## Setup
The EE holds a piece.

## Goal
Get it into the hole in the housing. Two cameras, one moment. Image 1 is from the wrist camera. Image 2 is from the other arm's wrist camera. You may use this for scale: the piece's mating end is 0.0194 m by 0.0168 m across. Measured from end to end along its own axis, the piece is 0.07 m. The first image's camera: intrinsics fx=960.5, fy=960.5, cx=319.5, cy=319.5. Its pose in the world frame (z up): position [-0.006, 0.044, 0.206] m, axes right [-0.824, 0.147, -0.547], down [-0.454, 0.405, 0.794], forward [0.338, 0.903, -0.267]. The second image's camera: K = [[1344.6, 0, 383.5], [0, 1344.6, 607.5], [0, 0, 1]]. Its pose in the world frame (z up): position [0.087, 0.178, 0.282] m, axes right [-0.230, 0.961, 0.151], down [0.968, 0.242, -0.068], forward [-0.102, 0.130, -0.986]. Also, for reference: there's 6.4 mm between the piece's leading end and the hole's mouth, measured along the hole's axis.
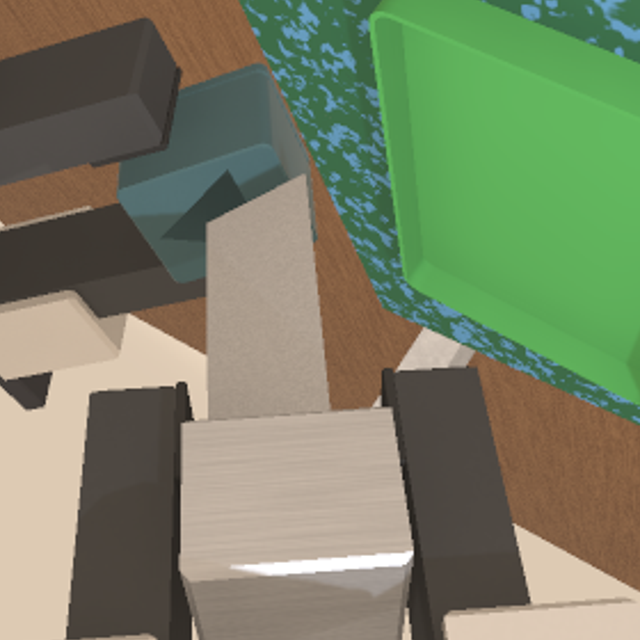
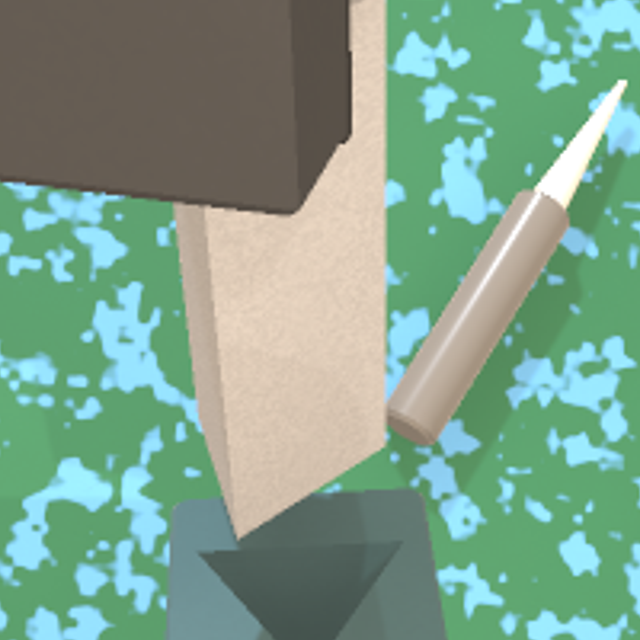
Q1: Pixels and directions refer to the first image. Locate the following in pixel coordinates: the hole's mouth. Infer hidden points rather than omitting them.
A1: (220, 219)
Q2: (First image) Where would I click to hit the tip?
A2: (273, 219)
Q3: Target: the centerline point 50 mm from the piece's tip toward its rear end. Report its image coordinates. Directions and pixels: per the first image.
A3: (291, 475)
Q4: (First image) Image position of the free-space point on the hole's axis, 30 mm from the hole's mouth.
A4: (221, 352)
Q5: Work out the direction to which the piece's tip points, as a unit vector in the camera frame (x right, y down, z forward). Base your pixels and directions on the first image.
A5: [-0.08, -0.76, 0.65]
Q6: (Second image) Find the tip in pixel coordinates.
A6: (274, 465)
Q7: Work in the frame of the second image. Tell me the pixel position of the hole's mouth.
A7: (303, 587)
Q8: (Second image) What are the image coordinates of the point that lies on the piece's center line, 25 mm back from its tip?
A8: (257, 227)
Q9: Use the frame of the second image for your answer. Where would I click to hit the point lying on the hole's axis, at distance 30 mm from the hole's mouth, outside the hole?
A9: (287, 309)
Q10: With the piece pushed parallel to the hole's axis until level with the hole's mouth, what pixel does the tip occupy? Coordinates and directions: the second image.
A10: (277, 516)
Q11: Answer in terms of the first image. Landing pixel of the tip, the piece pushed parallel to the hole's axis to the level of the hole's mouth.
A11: (271, 193)
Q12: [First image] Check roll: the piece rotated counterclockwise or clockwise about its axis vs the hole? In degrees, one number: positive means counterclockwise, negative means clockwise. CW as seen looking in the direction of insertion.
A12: -19
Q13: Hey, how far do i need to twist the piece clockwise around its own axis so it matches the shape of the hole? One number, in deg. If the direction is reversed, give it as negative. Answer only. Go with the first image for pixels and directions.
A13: -19
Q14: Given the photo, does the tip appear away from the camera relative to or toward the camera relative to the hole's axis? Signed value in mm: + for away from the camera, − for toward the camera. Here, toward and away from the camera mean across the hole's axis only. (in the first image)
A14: -5.8
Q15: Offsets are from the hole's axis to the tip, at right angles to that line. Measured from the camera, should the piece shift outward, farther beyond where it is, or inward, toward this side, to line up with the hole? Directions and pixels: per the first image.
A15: Outward
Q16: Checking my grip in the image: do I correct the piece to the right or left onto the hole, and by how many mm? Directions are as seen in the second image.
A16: Right, 2.0 mm
